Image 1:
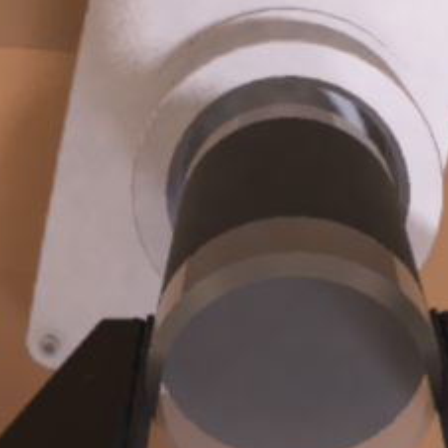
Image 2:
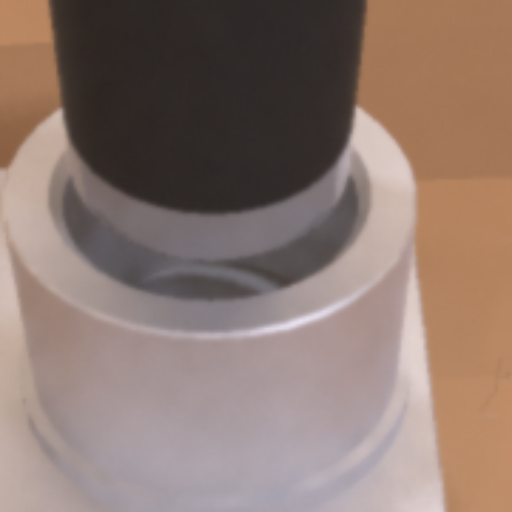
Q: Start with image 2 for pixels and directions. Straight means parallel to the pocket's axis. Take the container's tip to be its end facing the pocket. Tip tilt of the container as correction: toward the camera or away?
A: As correction, the tip should be tilted 5.6° toward the camera.
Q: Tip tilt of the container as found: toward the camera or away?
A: As found, the tip is tilted 5.6° away from the camera.
